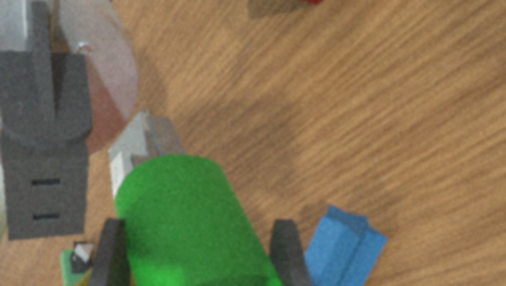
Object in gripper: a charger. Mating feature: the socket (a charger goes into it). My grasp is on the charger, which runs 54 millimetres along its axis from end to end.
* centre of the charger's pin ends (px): (149, 137)
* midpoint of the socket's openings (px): (47, 201)
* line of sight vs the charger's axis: 41 degrees
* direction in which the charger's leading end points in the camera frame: [-0.31, -0.67, 0.67]
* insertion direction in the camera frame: [-0.31, -0.64, 0.70]
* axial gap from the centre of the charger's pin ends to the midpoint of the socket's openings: 2.6 mm
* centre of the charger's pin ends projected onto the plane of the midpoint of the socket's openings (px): (146, 131)
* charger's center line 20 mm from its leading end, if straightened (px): (170, 189)
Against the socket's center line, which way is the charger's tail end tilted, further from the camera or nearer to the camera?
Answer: further
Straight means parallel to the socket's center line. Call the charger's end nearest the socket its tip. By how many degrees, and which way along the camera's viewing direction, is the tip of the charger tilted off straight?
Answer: 3° toward the camera
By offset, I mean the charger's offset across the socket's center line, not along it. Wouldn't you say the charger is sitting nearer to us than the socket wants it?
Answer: Yes
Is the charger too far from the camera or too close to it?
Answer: Too close to the camera, by 15.5 mm.
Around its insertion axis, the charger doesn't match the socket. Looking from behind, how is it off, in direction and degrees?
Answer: Clockwise by 10°
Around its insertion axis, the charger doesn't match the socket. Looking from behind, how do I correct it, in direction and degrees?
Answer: Counter-clockwise by 10°
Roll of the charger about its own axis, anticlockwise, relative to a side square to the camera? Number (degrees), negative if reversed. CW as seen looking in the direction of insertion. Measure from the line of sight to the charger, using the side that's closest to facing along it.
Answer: -36
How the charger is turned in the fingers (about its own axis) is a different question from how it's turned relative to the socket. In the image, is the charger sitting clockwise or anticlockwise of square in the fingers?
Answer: clockwise
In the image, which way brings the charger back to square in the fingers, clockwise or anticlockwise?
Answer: anticlockwise
